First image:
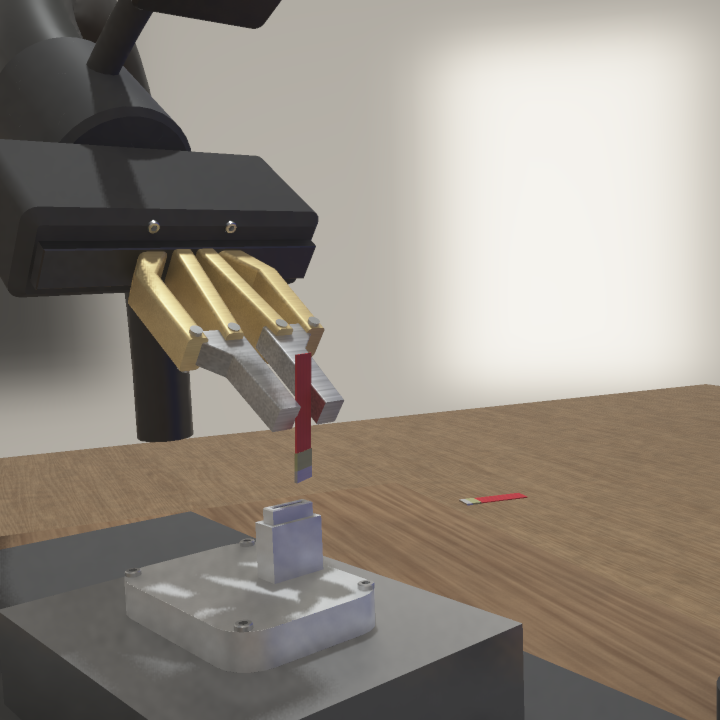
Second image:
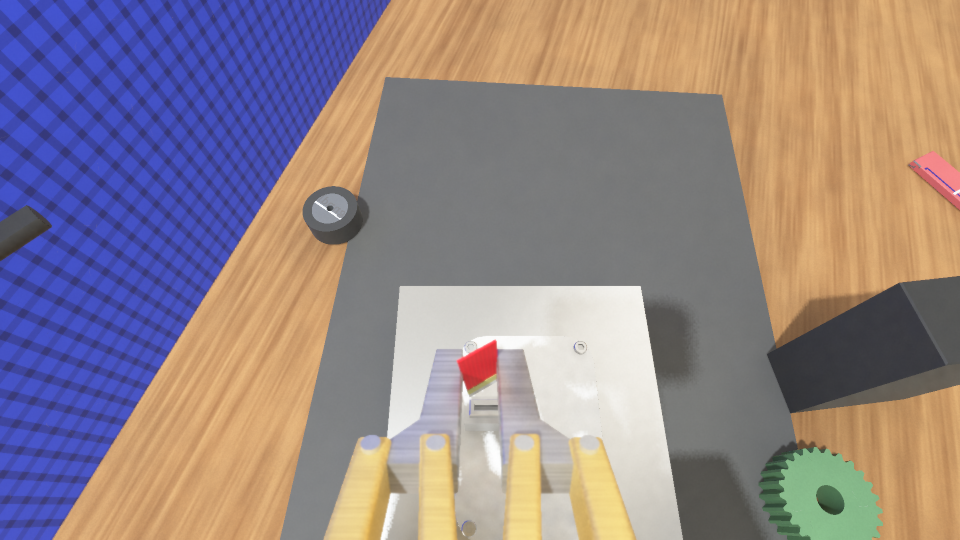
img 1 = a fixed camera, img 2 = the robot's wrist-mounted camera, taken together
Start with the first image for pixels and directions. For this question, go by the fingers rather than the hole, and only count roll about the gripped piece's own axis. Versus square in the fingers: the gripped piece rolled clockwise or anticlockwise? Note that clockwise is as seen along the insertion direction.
anticlockwise

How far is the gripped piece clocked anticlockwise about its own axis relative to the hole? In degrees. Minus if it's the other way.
29

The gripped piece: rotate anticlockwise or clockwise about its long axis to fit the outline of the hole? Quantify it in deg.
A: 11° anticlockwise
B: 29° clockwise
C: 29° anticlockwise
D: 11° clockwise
B

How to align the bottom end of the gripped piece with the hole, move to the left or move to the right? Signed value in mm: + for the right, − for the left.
-5.6

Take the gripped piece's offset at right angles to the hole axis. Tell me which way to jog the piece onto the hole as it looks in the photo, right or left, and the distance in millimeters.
Left, 5.6 millimeters

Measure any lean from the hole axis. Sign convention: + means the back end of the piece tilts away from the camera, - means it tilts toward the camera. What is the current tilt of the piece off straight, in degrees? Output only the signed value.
+2

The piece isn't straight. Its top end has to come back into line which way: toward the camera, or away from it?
toward

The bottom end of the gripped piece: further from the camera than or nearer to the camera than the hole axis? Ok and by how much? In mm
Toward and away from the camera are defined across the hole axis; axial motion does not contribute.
nearer, 2.3 mm

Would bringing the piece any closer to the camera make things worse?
Yes
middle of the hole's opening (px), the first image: (287, 504)
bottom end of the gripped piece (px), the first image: (303, 479)
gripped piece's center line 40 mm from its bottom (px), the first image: (303, 362)
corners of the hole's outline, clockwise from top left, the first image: (271, 507), (301, 500), (304, 501), (274, 508)
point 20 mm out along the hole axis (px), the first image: (285, 446)
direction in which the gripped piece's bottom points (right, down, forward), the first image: [-0.01, 1.00, 0.07]
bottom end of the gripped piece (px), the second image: (483, 387)
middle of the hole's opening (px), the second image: (492, 407)
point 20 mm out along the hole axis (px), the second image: (493, 395)
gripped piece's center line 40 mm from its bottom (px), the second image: (477, 353)
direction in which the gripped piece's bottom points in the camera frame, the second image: [0.05, 0.45, 0.89]
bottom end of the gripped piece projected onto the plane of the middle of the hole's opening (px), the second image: (483, 392)
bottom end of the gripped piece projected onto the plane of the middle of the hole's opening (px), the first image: (304, 505)

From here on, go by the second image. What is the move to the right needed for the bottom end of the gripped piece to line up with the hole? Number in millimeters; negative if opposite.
3.1

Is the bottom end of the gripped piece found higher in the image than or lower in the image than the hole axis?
higher
